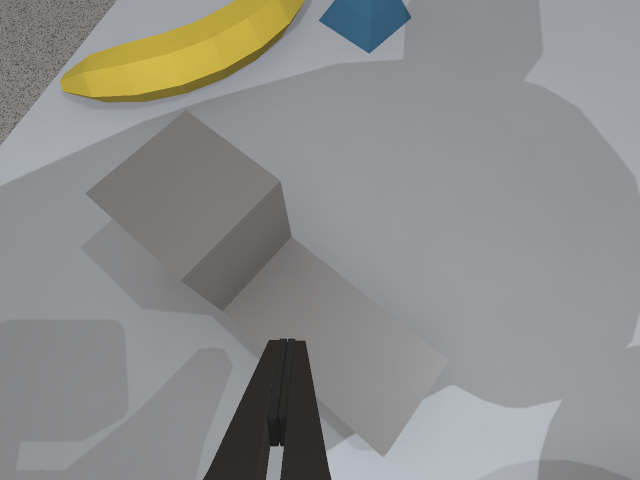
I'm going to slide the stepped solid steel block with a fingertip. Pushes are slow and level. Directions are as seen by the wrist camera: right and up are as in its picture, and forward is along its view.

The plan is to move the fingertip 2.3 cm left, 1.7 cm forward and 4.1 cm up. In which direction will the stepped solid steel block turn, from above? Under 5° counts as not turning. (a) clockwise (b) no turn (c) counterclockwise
b

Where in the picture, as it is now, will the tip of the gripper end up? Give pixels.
(224, 216)

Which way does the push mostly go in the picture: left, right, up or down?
up

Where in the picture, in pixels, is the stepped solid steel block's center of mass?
(248, 260)

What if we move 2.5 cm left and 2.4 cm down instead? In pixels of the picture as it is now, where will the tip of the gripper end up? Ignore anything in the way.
(203, 432)

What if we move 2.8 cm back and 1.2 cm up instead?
(277, 337)

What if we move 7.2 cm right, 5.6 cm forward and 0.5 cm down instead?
(457, 324)

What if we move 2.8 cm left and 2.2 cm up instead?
(195, 279)

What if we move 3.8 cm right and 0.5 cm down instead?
(415, 369)

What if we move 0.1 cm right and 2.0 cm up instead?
(292, 284)

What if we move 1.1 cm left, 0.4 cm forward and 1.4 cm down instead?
(252, 392)

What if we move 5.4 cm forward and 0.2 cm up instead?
(298, 309)
